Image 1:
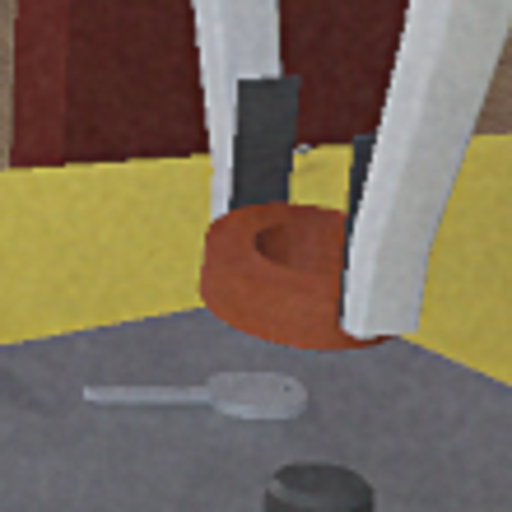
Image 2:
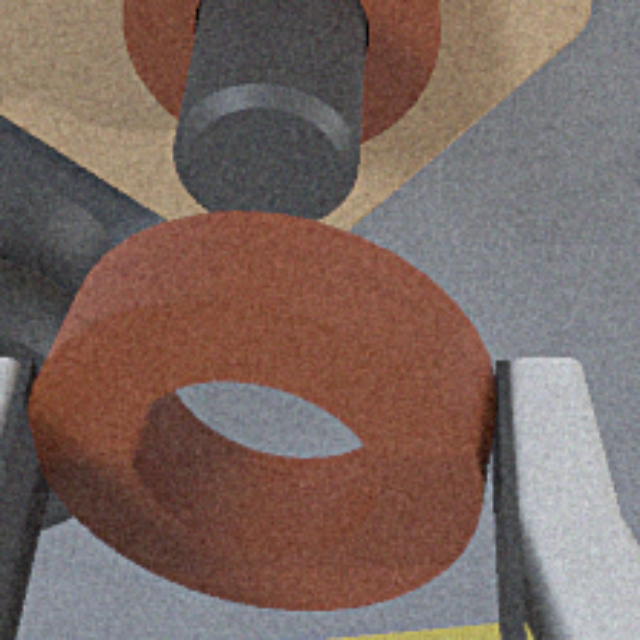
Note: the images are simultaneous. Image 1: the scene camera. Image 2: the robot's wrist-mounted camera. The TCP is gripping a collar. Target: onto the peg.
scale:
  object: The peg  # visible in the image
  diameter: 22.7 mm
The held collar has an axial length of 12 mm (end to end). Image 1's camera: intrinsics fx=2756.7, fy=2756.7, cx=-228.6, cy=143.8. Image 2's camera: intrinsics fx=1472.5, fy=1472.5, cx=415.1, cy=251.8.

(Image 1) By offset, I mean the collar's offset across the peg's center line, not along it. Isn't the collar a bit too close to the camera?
No
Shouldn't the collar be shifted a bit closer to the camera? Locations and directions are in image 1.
Yes
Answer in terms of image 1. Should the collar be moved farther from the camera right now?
No
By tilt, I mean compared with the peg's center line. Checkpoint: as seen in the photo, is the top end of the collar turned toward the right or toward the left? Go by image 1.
right
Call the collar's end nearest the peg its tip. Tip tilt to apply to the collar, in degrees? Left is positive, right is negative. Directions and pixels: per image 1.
-4°
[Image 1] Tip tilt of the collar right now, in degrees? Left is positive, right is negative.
+4°
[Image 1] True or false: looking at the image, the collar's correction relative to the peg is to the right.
True
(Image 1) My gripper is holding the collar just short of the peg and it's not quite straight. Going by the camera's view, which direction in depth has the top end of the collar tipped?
Toward the camera
